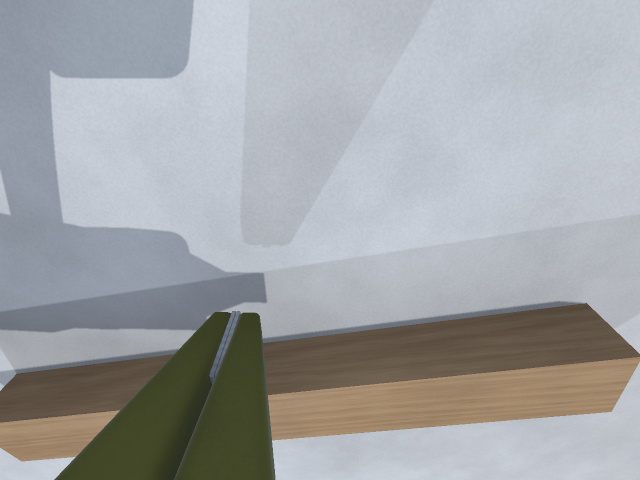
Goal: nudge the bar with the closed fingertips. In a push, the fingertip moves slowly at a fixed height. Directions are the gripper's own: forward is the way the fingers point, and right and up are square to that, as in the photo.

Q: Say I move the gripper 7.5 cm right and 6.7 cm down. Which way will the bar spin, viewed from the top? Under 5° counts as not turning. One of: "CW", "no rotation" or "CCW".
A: CW

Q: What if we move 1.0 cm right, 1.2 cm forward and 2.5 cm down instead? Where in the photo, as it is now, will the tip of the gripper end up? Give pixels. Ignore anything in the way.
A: (275, 341)

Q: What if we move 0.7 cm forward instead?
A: (242, 308)

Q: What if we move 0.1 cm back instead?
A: (237, 323)

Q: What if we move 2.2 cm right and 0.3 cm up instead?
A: (300, 316)
